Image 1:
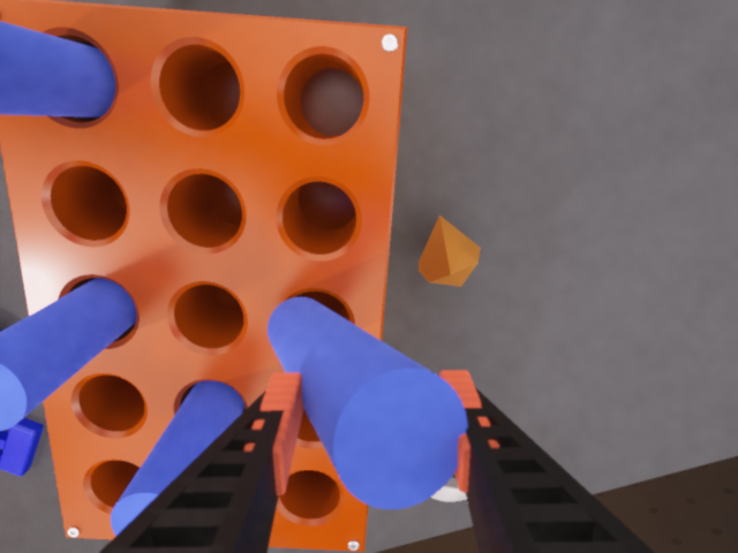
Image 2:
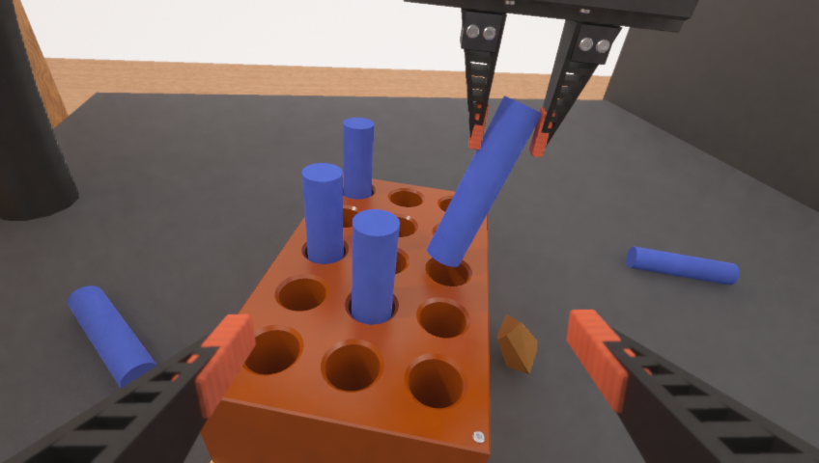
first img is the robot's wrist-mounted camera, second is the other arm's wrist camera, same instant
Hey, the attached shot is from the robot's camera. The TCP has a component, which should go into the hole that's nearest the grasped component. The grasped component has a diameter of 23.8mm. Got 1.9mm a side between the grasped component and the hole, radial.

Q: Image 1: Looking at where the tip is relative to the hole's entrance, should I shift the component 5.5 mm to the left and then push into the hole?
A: Not yet. That move goes the wrong way. Tilt the component's back end 12.7 deg to the left and 18.1 deg further from the camera, pivoting on its tip. Move the component 5.5 mm to the right. Then slide it straight in.
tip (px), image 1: (299, 328)
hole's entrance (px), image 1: (315, 325)
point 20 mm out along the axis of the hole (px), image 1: (309, 348)
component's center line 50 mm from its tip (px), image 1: (329, 360)
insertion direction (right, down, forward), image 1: [0.00, -0.31, 0.95]
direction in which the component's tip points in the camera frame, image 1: [-0.30, -0.07, 0.95]
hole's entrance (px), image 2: (448, 270)
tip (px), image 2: (443, 256)
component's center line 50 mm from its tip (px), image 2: (478, 189)
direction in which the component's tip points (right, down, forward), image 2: [-0.40, 0.84, 0.36]
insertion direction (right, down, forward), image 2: [-0.09, 0.81, 0.58]
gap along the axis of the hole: 8.8 mm
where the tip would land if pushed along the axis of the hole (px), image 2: (441, 266)
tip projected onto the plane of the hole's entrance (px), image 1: (302, 319)
